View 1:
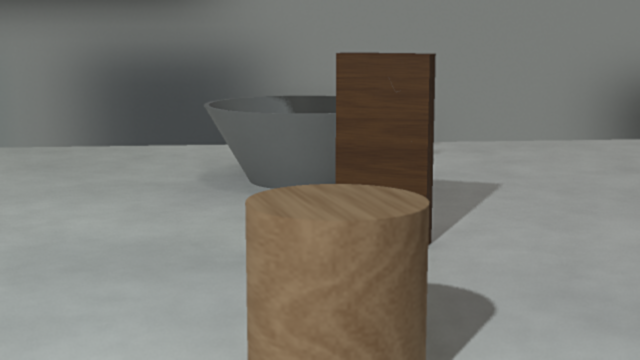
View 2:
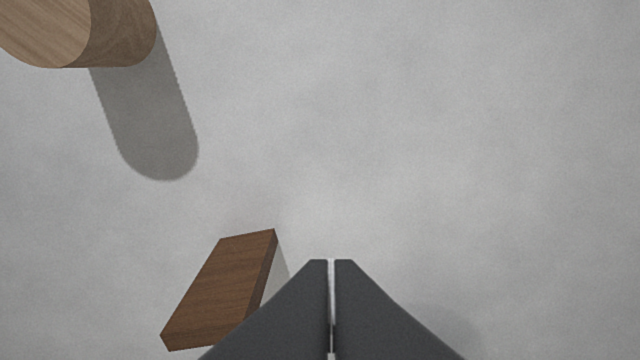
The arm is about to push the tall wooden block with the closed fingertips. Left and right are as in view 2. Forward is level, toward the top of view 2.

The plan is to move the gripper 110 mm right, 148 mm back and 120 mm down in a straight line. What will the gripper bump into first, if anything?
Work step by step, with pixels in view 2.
Path of the gripper's tip: (331, 270) to (454, 324)
Height above the table: 146 mm to 25 mm
After 198 mm, a finger hits the bowl at (440, 352).
Answer: The bowl
